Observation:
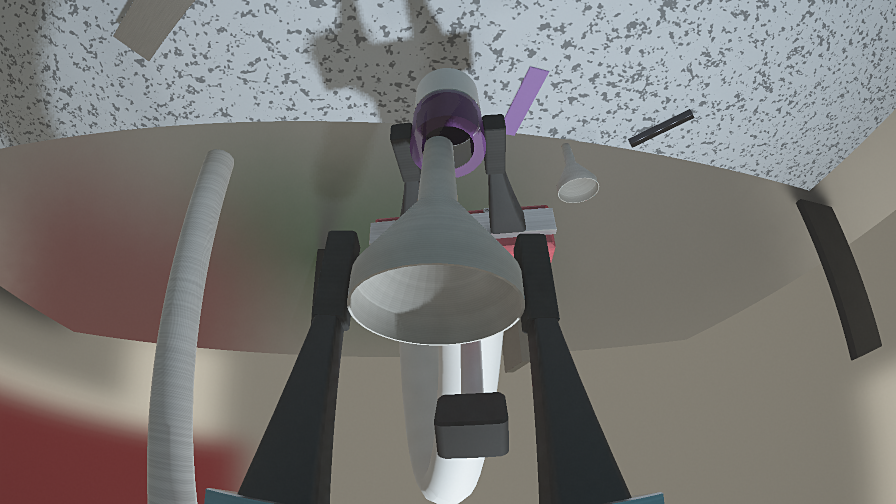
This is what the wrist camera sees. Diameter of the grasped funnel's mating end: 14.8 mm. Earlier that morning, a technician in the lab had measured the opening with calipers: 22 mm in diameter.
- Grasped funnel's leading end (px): (438, 147)
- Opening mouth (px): (448, 148)
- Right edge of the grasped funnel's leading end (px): (452, 147)
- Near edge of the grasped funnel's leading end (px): (438, 136)
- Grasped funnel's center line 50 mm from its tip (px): (436, 244)
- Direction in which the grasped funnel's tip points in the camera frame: [0.00, -0.82, 0.58]
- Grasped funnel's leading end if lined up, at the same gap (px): (448, 149)
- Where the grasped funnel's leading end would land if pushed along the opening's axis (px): (438, 146)
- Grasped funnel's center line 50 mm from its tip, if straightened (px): (437, 233)

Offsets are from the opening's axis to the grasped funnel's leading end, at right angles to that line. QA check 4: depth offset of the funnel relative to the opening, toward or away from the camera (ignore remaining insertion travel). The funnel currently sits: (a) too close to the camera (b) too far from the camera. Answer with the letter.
a

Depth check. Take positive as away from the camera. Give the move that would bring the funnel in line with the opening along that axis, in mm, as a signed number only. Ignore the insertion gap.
+1.3

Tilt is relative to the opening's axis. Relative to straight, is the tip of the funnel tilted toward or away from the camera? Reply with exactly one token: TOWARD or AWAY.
TOWARD

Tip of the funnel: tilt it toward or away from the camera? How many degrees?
Away, 6°

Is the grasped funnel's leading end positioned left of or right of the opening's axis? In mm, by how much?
Left, 3.9 mm

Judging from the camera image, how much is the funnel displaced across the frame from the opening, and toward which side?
3.9 mm toward the left
